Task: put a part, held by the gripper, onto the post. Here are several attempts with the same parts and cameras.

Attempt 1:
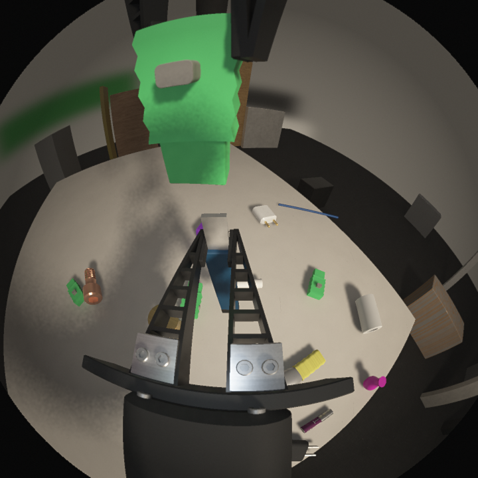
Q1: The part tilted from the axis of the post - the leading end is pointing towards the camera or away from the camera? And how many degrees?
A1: 8° away

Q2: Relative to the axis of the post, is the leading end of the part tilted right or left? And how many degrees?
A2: 2° left

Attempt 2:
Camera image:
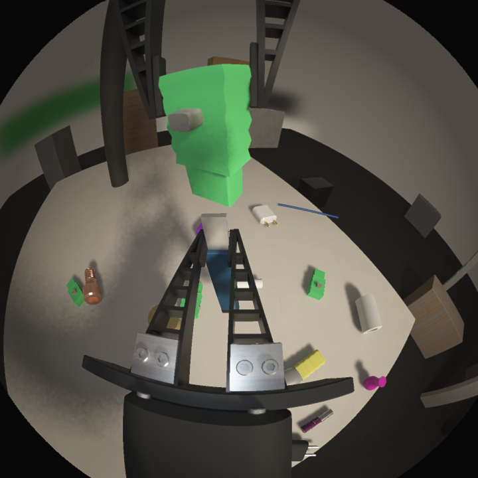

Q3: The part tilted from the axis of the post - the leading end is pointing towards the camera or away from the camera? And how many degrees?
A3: 7° away

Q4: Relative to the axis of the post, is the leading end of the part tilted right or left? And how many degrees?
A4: 2° right

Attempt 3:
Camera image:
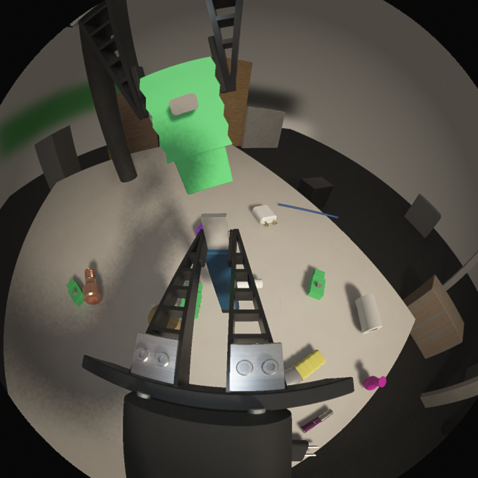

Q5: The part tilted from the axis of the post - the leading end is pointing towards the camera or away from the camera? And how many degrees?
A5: 2° towards

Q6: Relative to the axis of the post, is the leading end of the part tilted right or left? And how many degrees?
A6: 9° right

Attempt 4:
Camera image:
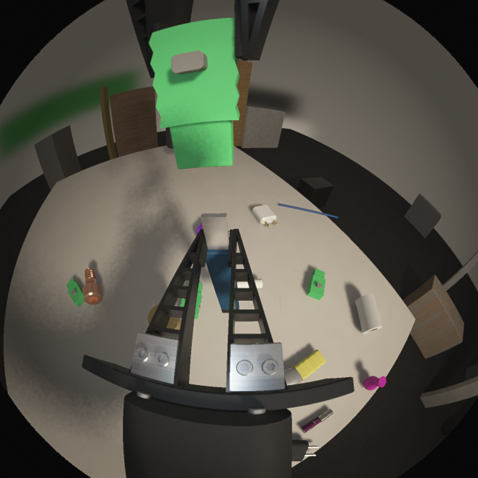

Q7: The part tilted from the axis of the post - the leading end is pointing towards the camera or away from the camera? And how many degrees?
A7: 0°

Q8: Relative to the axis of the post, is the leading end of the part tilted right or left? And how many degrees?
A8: 0°

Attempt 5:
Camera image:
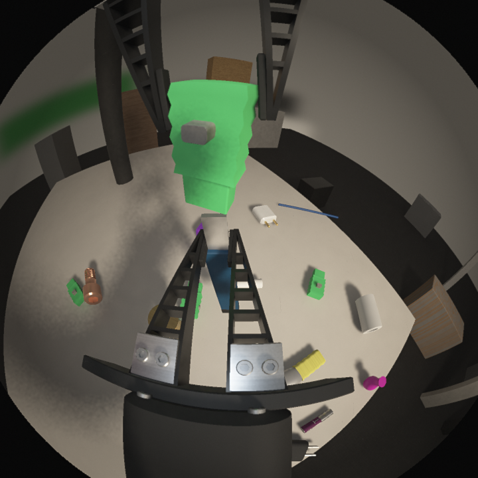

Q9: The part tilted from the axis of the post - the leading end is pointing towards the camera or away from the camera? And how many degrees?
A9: 8° away

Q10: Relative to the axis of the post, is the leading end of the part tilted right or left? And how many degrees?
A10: 7° left
